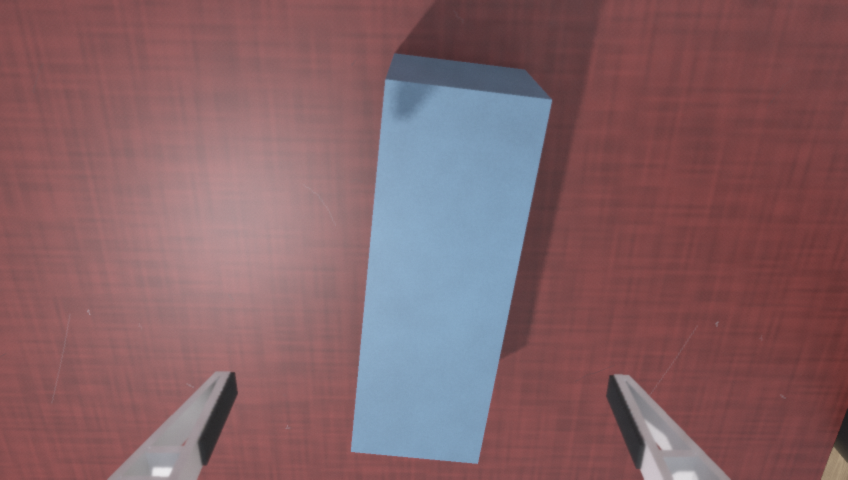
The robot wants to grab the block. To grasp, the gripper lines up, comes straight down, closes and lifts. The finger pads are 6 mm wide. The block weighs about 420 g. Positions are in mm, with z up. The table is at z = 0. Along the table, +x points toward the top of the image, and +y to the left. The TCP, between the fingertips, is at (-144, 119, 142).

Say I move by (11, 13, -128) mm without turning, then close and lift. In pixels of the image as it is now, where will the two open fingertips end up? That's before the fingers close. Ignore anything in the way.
(290, 162) and (494, 164)

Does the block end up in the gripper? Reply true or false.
false
